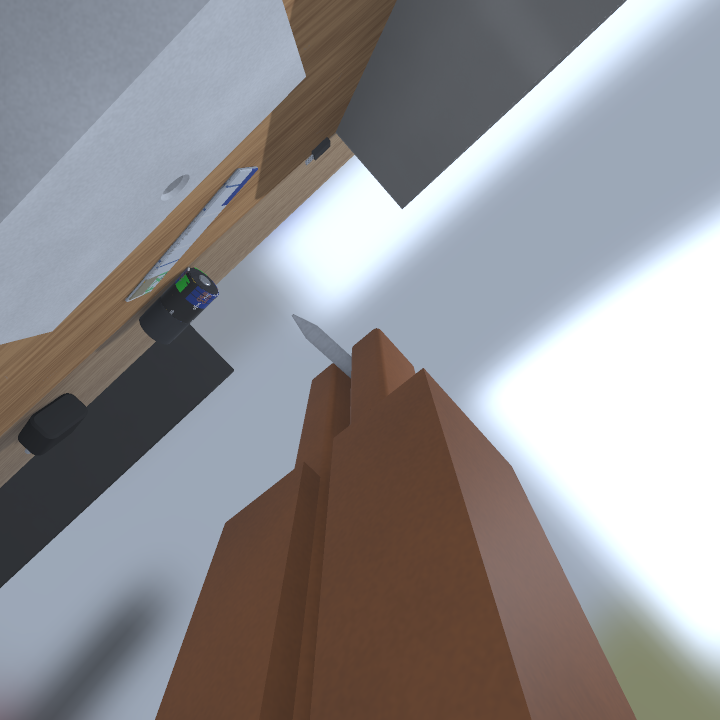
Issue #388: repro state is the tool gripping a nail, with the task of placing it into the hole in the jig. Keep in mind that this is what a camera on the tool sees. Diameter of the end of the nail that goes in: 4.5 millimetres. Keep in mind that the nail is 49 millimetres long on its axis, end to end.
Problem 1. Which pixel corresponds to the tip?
[292, 314]
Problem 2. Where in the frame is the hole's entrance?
[175, 187]
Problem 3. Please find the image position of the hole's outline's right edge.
[185, 178]
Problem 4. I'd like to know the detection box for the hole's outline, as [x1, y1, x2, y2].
[164, 177, 186, 197]
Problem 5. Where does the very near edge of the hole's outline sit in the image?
[172, 184]
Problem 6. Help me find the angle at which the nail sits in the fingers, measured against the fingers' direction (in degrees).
94.0°
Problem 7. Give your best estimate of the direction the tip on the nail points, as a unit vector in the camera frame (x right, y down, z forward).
[-0.70, -0.64, -0.32]
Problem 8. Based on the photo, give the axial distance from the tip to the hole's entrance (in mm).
42 mm
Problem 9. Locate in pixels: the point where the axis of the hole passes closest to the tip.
[293, 313]
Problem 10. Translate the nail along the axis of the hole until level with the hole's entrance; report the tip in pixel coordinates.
[175, 189]
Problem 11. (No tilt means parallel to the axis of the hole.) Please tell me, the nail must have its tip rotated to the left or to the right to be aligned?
To the right.
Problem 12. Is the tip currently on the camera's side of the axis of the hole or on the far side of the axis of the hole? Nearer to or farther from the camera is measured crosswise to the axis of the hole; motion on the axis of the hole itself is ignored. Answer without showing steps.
Far side
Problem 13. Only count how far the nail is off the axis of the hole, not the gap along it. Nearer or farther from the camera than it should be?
farther
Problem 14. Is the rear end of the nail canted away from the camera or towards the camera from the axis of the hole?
Away
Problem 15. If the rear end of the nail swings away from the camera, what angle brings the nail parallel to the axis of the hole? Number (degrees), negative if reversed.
-10.7
